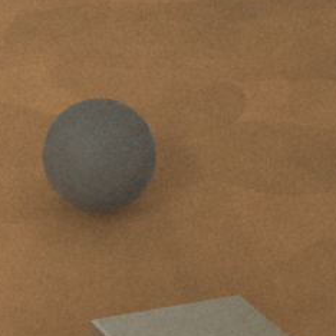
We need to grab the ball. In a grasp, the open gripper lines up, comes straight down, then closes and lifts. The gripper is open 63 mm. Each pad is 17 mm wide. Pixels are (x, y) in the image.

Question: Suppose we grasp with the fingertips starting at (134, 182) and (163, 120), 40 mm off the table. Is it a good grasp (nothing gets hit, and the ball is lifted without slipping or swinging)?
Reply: No
